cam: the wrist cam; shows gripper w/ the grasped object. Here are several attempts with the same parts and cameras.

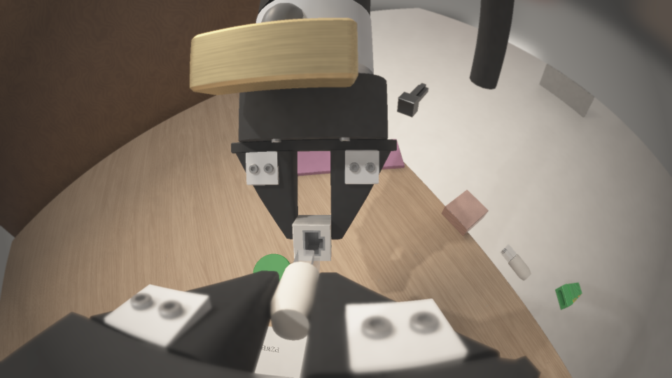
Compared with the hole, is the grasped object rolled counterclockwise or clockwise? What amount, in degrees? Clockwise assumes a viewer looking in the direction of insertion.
0°

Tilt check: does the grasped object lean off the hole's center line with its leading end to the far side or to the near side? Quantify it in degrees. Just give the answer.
0°

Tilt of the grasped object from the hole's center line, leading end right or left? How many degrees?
0°
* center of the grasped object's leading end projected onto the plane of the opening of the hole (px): (311, 243)
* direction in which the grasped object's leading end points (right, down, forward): [0.00, -0.12, 0.99]
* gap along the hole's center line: 24.0 mm

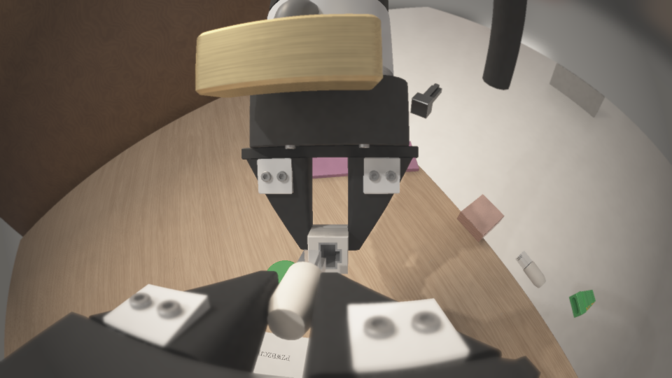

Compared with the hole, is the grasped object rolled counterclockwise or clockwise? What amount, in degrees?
0°

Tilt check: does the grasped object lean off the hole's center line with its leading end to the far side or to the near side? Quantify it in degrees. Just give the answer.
near side, 1°

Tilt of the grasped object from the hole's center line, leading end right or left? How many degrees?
right, 3°
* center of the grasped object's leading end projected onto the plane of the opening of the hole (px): (317, 248)
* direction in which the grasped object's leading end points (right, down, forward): [0.08, -0.13, 0.99]
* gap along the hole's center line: 16.5 mm

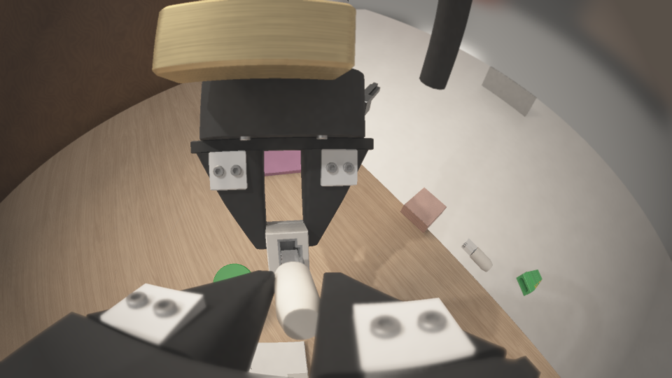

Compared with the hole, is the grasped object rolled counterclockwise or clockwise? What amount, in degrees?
0°

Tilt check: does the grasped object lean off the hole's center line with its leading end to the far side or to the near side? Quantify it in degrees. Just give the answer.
0°

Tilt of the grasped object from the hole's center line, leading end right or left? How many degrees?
0°
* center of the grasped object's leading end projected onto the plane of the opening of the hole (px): (288, 253)
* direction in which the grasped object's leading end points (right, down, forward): [-0.25, -0.12, 0.96]
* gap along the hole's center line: 10.7 mm

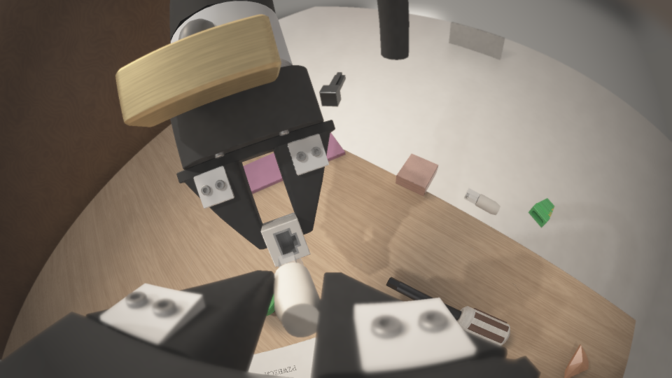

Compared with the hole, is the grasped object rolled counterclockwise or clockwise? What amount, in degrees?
clockwise, 1°

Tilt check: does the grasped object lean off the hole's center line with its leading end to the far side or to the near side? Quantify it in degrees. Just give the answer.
0°

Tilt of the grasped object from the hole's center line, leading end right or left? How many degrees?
0°
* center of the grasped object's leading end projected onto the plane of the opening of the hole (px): (287, 251)
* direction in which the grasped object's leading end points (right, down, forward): [-0.24, -0.05, 0.97]
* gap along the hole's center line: 21.3 mm
